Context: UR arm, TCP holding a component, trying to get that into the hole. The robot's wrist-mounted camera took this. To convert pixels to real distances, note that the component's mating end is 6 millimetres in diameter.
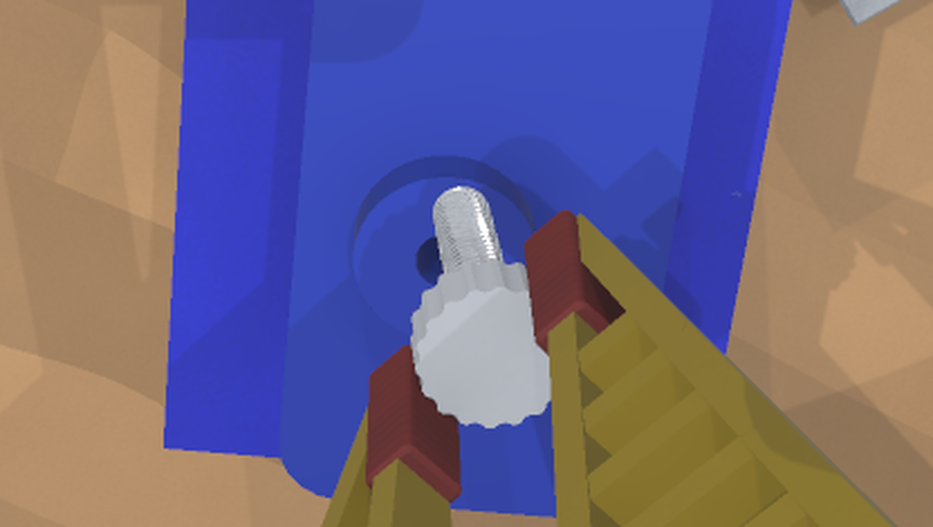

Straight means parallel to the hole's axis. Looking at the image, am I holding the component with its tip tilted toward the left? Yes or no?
Yes
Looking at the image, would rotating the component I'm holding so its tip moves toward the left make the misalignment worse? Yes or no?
Yes
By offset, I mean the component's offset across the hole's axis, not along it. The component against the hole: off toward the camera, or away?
toward the camera
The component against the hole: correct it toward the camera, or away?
away
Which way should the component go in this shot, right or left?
It should go left.
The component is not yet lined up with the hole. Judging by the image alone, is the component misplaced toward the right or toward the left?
Toward the right
